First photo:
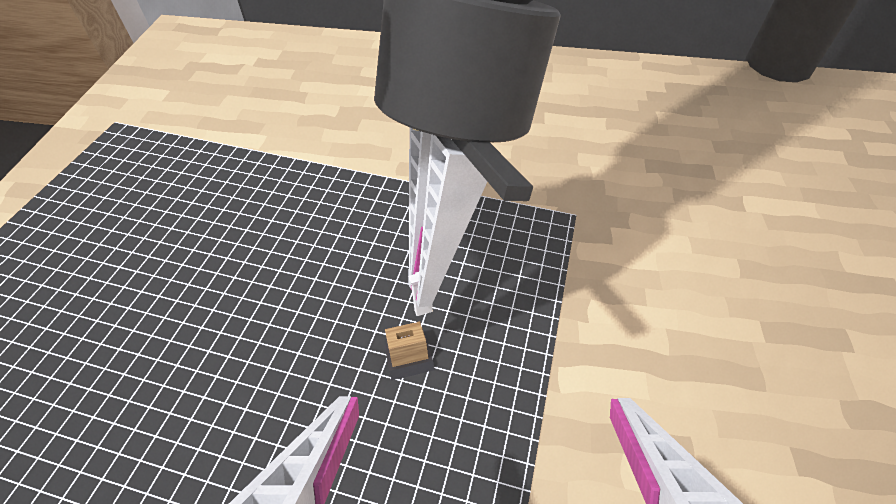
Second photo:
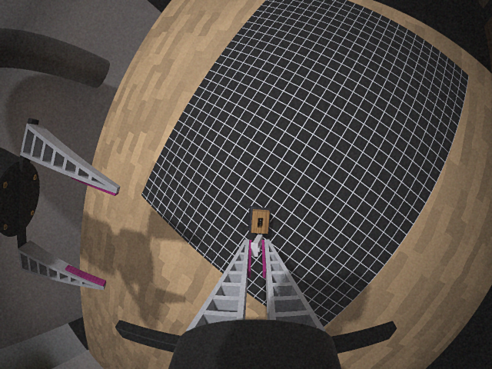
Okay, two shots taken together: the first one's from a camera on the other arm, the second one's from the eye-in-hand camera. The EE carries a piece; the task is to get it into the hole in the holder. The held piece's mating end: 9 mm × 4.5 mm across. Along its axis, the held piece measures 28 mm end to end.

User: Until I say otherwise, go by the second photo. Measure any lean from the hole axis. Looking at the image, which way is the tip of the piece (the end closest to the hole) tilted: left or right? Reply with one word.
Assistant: right
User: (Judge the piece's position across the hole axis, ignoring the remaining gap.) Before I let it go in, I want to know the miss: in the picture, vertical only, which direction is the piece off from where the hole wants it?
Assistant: Down
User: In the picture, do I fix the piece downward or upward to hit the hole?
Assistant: Fix it upward in the picture.
